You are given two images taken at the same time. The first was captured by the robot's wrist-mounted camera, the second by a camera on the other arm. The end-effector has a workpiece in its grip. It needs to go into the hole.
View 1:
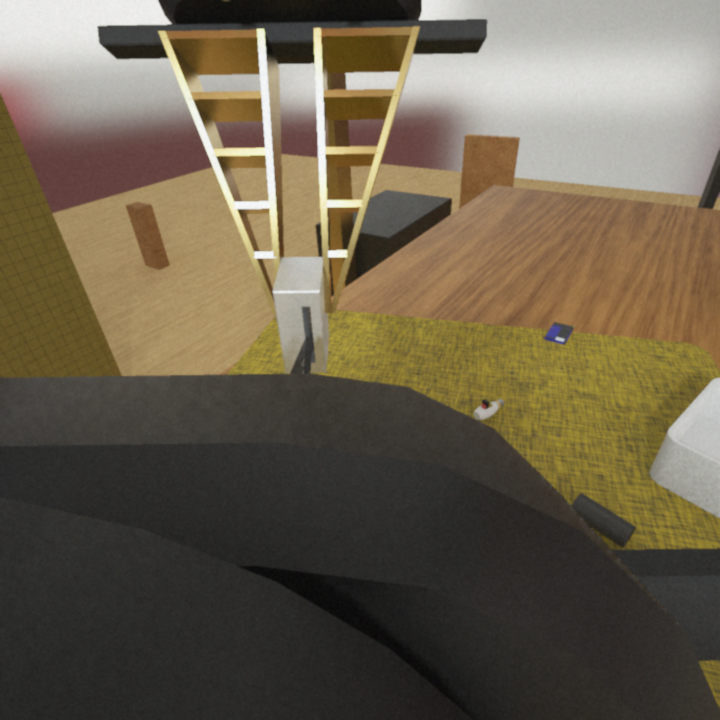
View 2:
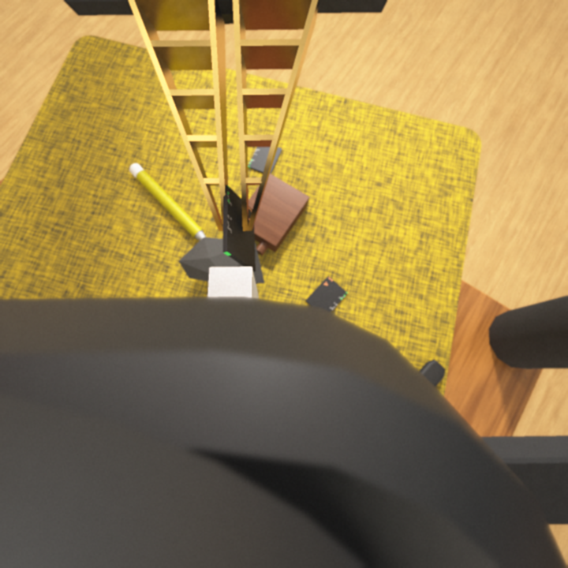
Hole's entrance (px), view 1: (308, 336)
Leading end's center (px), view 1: (297, 362)
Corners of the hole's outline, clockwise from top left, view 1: (301, 306), (310, 306), (315, 363), (307, 363)
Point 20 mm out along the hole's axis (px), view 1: (304, 374)
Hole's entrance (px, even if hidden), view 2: (230, 283)
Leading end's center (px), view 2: (240, 262)
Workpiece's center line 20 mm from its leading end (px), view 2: (239, 221)
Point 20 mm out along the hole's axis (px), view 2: (232, 238)
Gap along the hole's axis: 10.4 mm
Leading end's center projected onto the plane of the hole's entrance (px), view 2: (239, 285)
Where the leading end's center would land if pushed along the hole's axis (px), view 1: (300, 343)

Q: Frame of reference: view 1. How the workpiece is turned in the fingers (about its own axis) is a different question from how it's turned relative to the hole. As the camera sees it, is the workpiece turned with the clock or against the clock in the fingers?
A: with

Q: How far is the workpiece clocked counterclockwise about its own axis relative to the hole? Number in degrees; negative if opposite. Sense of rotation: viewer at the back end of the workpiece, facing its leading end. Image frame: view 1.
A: -23.6

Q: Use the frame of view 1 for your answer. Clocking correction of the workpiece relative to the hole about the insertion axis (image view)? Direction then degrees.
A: CCW 23.6 deg

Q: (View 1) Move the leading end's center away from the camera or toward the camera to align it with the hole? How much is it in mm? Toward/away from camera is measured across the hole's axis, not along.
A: Toward, 3.9 mm

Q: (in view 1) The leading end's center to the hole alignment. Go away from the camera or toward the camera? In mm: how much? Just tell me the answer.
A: Toward, 3.9 mm

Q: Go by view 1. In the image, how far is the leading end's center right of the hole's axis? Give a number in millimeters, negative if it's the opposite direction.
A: -2.6

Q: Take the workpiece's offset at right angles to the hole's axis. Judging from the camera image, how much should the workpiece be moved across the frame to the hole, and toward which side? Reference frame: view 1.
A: 2.6 mm toward the right

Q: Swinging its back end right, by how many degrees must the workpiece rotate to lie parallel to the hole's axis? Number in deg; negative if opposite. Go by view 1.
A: -2.7

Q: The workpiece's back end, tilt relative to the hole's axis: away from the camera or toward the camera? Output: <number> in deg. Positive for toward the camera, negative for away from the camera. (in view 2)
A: -2.0

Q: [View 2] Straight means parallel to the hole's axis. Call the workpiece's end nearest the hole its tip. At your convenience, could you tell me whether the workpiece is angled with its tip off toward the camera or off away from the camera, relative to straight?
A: Toward
